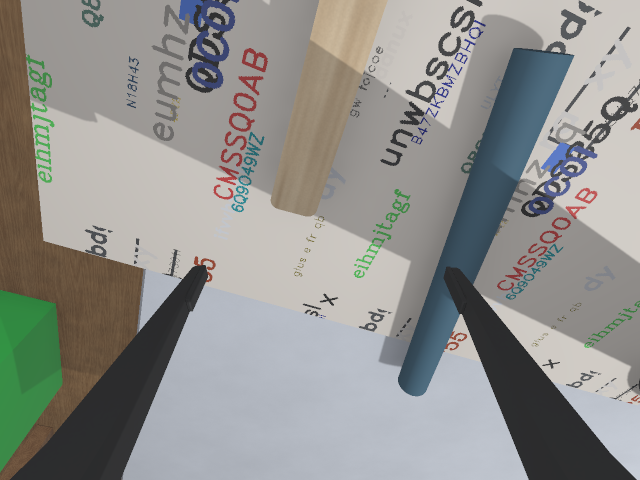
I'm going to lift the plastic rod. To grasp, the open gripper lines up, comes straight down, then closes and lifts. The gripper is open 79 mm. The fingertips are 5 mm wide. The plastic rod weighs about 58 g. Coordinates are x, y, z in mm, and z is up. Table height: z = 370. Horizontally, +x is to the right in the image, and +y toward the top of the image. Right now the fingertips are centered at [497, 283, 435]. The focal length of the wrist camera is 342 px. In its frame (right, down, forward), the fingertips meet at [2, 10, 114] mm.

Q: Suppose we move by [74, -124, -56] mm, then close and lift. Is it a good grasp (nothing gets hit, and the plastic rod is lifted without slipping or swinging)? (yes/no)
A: yes

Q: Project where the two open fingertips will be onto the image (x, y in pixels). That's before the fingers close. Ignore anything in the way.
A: [375, 363] and [494, 365]

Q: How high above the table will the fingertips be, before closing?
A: 9 mm

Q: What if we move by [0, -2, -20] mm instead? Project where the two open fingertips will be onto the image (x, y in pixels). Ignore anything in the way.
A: [223, 242] and [428, 243]

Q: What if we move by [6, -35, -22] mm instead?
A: [249, 301] and [427, 302]

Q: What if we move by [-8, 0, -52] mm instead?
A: [222, 198] and [393, 199]

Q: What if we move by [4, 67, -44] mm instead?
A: [221, 28] and [461, 27]
